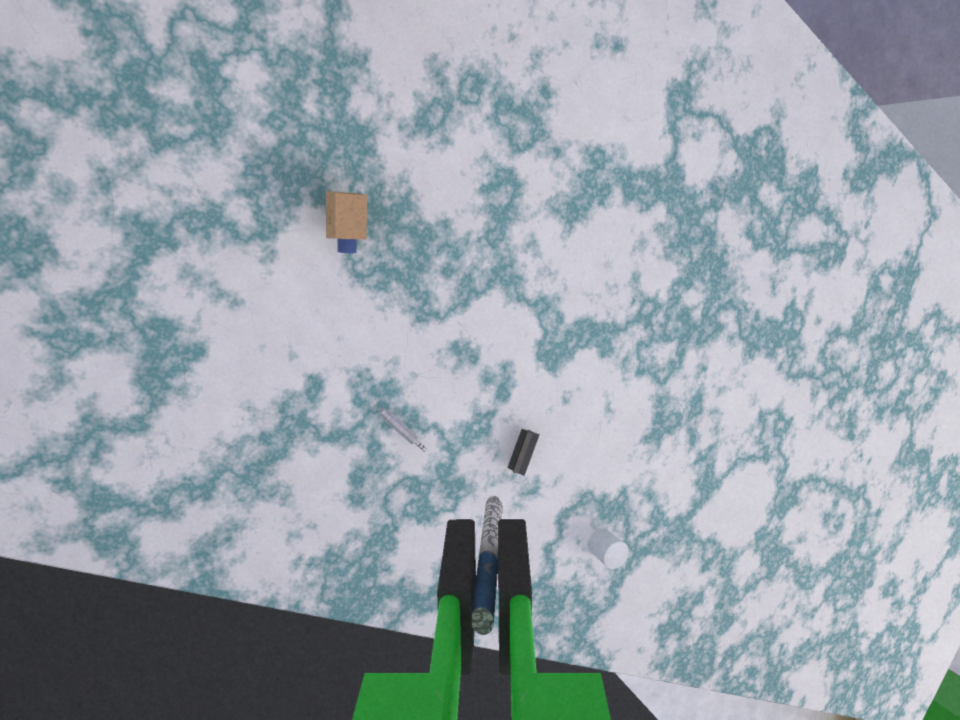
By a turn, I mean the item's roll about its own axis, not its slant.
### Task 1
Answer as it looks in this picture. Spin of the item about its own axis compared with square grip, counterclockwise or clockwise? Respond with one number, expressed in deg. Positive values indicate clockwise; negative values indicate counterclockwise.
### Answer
-7
